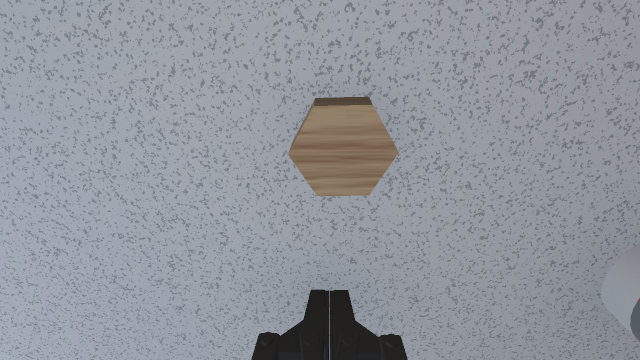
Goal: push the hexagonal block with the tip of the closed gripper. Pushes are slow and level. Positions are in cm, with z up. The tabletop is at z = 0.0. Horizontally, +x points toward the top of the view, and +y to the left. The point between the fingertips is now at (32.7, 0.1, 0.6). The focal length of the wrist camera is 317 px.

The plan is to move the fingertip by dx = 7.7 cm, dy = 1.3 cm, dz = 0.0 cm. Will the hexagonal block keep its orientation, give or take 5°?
No.
